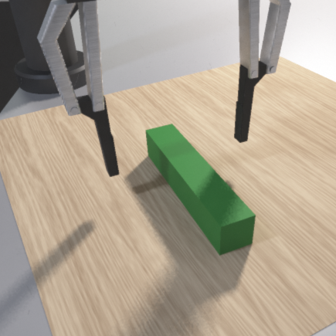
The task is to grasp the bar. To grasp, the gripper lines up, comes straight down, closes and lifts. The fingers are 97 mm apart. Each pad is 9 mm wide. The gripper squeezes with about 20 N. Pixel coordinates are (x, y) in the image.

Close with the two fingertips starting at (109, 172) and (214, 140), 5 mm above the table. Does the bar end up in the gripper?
Yes
